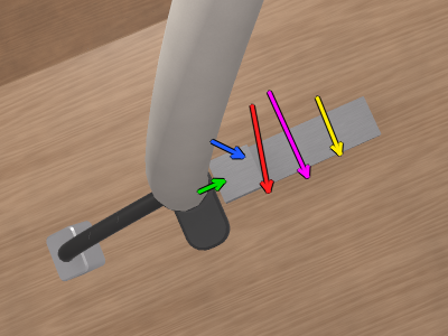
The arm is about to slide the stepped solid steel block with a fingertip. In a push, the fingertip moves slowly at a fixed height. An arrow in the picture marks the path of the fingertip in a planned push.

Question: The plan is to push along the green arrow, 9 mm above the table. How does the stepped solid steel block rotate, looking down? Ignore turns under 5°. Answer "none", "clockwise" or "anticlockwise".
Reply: none
